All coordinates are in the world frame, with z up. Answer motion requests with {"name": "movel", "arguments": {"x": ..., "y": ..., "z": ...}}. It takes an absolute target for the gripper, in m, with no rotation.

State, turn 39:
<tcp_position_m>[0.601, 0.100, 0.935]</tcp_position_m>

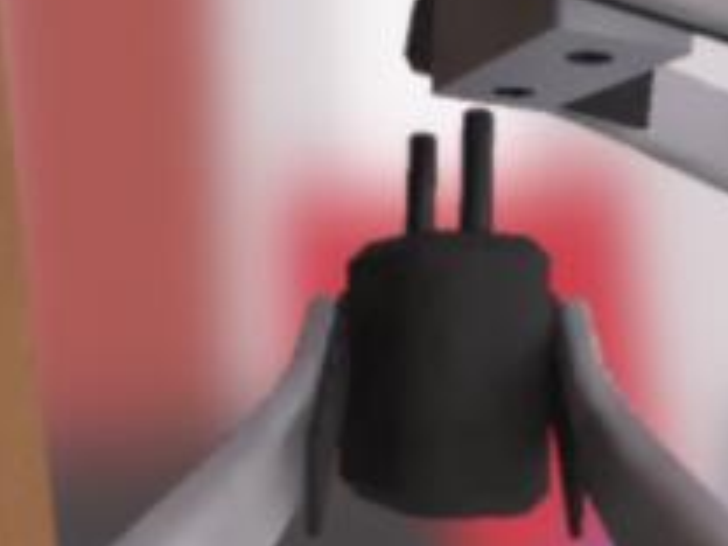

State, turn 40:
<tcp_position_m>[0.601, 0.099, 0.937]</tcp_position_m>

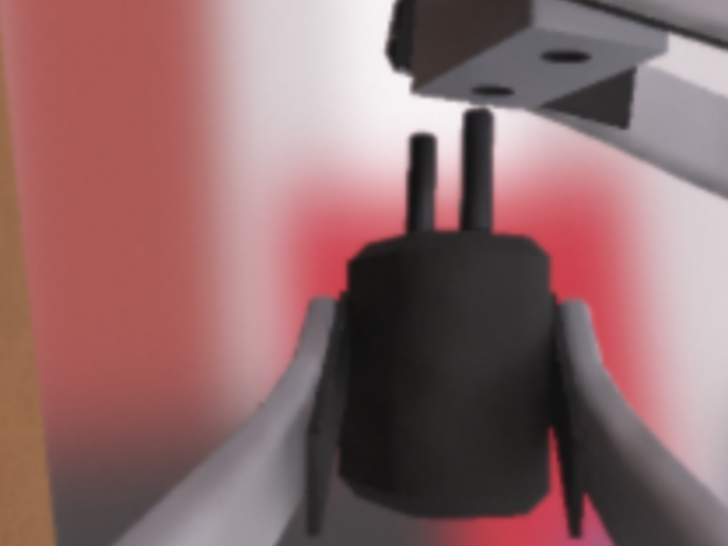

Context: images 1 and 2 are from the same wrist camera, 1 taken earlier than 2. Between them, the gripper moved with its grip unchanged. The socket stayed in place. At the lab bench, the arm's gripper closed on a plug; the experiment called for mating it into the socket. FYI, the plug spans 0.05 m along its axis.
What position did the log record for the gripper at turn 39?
[0.601, 0.100, 0.935]

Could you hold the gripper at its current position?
{"name": "movel", "arguments": {"x": 0.601, "y": 0.099, "z": 0.937}}
